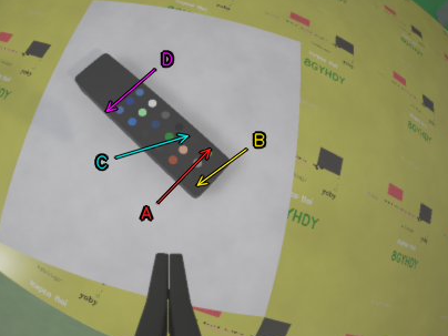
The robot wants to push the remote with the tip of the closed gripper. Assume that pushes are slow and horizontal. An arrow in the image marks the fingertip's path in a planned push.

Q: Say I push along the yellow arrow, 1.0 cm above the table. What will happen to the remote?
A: It slides, and turns clockwise by about 20° (seen from above).
